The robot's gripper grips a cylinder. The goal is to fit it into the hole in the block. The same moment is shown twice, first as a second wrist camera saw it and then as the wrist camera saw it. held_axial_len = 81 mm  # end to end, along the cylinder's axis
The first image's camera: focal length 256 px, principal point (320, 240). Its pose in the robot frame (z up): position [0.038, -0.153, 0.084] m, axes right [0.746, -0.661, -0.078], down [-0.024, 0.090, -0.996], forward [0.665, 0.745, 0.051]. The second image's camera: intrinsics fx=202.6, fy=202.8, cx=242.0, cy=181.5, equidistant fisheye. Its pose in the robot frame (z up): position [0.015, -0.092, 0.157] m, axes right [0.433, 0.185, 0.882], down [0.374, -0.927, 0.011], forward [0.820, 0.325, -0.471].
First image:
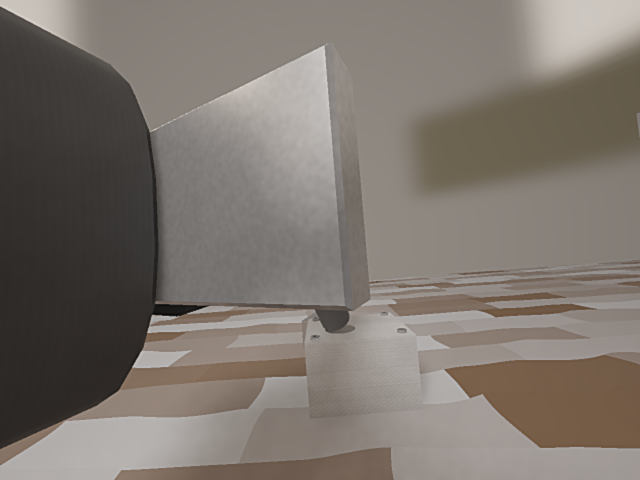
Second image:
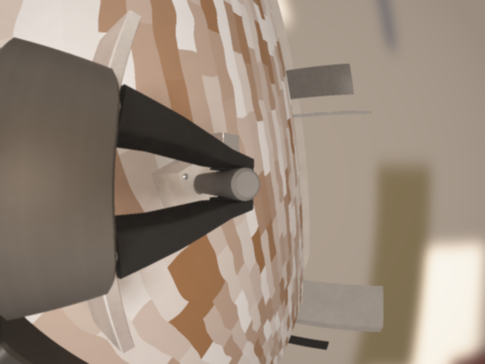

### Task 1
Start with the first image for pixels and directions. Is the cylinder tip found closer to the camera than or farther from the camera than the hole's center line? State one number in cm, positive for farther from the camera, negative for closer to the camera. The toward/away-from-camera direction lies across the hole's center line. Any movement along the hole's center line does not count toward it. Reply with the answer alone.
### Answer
-0.17
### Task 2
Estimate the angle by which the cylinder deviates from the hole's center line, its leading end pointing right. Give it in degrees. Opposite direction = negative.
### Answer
14
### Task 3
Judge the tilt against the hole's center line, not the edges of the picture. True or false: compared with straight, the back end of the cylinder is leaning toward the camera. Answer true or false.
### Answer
true
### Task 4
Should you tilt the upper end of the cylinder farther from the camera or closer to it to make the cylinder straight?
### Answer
farther
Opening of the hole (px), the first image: (340, 328)
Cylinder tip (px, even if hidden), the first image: (336, 321)
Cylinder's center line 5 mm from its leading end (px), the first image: (333, 315)
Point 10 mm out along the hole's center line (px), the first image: (338, 312)
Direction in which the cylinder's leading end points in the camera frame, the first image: [0.32, 0.83, 0.45]
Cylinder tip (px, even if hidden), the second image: (202, 183)
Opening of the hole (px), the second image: (200, 184)
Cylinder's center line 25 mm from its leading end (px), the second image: (212, 183)
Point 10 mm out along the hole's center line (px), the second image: (208, 184)
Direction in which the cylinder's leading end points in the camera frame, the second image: [-0.47, 0.00, 0.88]
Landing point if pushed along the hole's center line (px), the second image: (198, 183)
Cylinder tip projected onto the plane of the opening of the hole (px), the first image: (337, 329)
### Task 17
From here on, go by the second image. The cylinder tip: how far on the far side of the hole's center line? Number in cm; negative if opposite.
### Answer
-0.23
